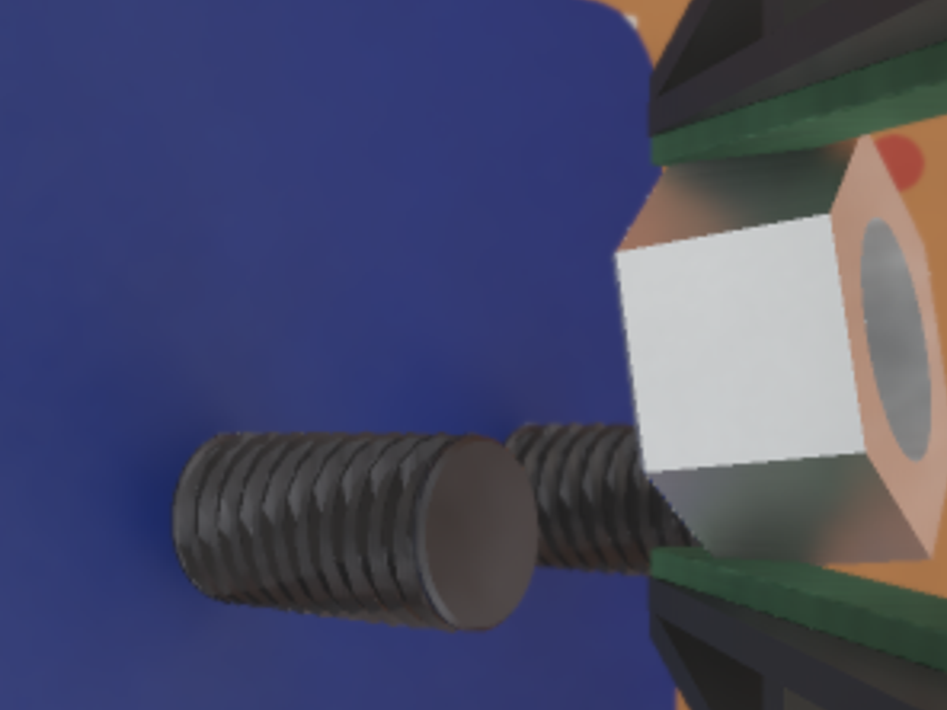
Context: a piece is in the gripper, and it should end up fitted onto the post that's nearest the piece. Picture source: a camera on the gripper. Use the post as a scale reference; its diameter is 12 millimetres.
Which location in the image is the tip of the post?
[483, 533]
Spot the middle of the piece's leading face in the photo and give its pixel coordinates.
[689, 366]
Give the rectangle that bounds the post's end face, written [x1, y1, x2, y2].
[422, 436, 541, 632]
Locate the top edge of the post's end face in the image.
[483, 435]
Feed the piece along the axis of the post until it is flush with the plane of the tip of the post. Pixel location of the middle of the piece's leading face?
[514, 371]
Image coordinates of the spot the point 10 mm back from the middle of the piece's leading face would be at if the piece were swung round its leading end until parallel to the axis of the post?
[881, 360]
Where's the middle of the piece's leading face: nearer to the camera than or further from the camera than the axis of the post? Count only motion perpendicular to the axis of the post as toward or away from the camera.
Further
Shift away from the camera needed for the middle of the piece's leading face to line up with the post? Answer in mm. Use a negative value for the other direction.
-3.0
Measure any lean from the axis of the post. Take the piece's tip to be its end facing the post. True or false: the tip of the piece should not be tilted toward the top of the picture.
False
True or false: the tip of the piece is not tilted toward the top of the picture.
True
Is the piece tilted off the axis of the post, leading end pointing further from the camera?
No
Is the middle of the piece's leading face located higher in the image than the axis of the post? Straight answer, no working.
Yes
